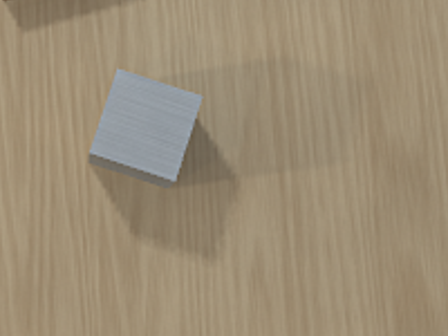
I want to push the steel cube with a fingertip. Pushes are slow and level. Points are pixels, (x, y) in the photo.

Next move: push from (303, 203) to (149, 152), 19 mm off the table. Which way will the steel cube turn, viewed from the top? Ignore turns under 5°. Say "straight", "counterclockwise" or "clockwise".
clockwise
